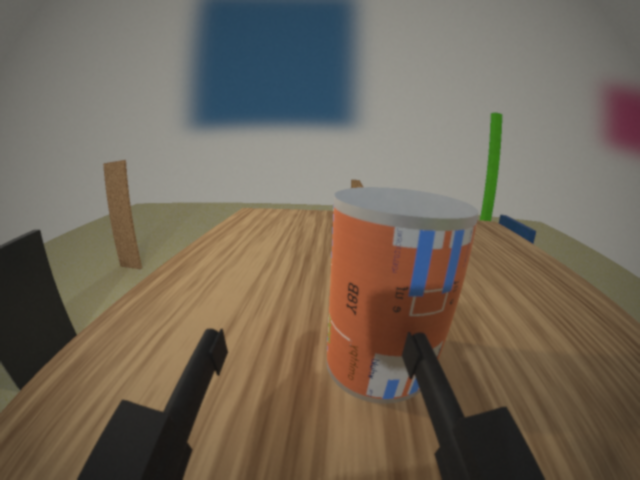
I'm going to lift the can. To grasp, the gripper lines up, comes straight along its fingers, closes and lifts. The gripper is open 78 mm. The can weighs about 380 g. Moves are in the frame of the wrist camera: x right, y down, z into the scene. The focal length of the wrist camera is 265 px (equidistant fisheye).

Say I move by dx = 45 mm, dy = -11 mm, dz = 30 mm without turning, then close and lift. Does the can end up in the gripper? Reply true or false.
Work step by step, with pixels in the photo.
Open fingertips: [327, 302] and [461, 299]
Their height above the table: 57 mm
Way in: clear.
The fingers overlap it by 26 mm from their tips.
Width at the pads: 69 mm
Once gripped, the pads press on it about 20° from head-on.
Weight: about 380 g
Center of mass: [393, 293]
The pads can hold that.
Answer: true

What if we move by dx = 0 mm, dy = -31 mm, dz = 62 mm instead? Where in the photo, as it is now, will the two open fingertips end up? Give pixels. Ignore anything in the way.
[256, 259] and [377, 262]

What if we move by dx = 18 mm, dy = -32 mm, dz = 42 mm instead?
[278, 261] and [413, 263]

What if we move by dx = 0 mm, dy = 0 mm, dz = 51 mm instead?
[253, 311] and [379, 313]

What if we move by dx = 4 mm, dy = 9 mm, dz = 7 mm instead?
[239, 354] and [405, 356]

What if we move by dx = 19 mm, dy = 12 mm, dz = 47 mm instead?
[283, 333] and [409, 332]

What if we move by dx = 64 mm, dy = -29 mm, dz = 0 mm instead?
[375, 277] and [520, 273]

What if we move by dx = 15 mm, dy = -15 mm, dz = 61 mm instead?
[278, 285] and [398, 286]

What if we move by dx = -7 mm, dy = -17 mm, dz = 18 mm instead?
[222, 294] and [381, 298]
